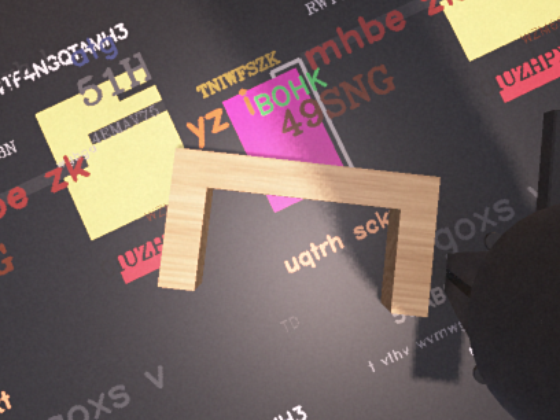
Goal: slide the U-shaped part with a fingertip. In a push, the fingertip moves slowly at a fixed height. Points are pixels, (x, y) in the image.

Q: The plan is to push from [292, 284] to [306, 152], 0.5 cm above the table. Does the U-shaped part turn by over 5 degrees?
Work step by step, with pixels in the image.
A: In the image, it goes mostly up.
The center of mass is at [301, 209].
The push's line passes through the center of mass.
Pushing up, through the center of mass, slides it with almost no turn.
Answer: No
